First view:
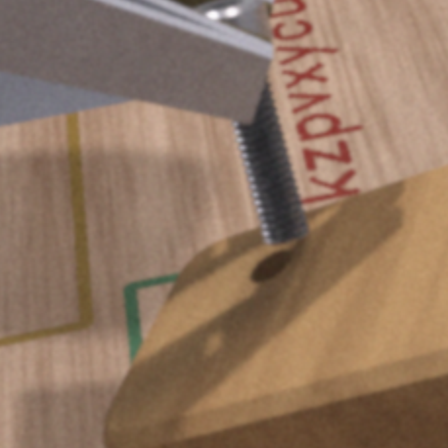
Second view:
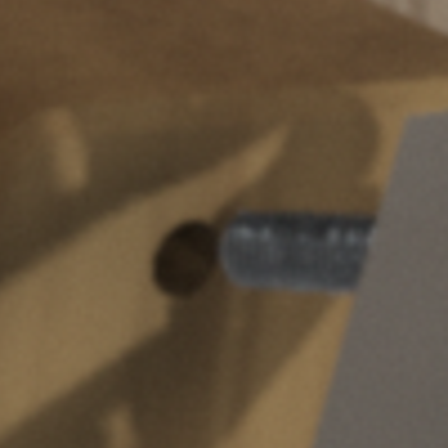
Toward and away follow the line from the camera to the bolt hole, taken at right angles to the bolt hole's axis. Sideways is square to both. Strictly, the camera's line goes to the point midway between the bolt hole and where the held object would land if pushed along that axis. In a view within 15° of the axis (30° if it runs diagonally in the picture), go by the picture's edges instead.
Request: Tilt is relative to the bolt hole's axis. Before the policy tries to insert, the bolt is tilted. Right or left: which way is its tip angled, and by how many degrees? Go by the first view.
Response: Left, 19.5 degrees

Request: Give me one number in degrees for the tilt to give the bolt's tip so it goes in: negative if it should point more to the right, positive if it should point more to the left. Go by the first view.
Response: -19.5°

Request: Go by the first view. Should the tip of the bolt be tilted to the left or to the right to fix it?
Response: The tip should be tilted to the right.

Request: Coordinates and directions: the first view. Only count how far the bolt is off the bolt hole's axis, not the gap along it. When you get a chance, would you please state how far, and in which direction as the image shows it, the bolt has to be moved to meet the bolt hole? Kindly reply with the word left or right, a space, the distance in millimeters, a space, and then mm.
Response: left 3.1 mm

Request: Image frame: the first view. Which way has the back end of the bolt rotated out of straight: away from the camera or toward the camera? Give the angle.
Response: Away from the camera, 5.9°

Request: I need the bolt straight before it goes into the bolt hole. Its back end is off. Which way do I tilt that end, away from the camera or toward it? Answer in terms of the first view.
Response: Toward the camera.

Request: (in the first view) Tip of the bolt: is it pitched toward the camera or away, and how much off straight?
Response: Toward, 5.9°
